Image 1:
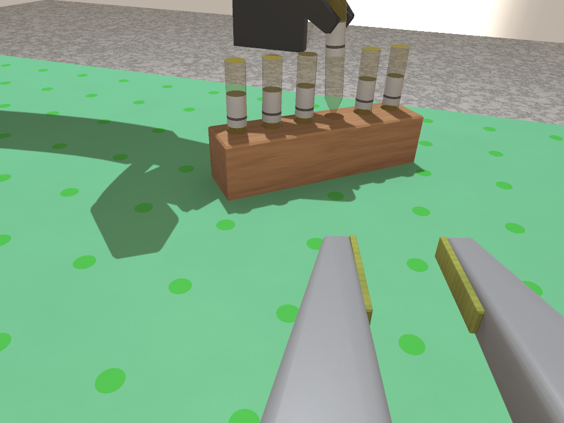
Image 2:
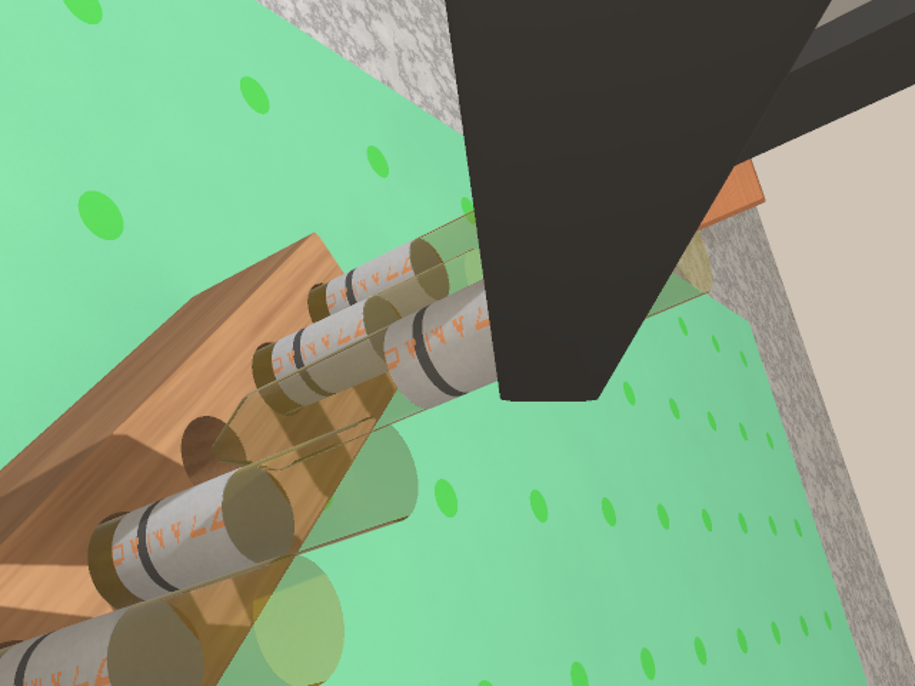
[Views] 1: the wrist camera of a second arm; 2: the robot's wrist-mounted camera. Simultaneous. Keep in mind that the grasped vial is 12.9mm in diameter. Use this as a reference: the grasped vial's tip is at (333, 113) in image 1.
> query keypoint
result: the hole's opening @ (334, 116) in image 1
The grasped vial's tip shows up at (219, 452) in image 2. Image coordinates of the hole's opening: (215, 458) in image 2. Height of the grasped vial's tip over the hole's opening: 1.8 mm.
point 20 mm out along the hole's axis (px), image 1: (336, 89)
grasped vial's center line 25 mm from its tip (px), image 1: (334, 78)
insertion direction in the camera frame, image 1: [-0.03, 0.84, 0.55]
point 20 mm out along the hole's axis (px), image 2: (307, 419)
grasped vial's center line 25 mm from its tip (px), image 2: (330, 402)
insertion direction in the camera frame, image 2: [-0.82, 0.35, 0.46]
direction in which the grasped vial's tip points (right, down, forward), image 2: [-0.78, 0.35, 0.52]
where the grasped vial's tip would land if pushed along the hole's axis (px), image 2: (211, 455)
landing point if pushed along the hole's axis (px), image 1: (333, 115)
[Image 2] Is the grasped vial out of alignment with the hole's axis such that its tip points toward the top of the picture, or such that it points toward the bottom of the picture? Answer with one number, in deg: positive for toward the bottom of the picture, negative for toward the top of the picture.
1
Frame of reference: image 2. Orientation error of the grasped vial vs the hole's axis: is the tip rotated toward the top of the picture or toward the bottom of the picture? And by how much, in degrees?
down, 1°
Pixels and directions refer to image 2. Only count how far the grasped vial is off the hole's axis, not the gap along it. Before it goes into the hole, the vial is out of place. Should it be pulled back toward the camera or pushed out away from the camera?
Pushed out
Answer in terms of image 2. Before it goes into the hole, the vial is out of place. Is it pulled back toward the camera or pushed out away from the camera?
Pulled back
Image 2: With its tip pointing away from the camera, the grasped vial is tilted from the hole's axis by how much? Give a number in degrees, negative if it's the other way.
3
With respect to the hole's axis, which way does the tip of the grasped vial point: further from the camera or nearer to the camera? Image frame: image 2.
further
